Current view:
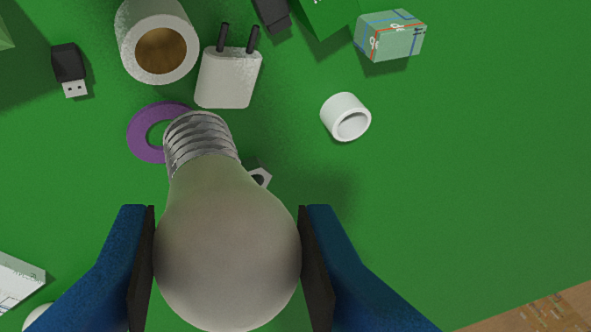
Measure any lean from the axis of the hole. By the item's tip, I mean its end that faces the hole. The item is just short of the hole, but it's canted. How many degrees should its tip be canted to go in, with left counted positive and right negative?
+4°
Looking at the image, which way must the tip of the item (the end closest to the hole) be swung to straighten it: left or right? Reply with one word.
left
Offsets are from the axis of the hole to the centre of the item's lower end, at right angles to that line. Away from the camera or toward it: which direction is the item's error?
Toward the camera.
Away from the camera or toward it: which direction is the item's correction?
Away from the camera.
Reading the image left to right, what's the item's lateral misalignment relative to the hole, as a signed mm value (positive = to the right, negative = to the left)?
+0.9 mm
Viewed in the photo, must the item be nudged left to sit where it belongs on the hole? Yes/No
Yes
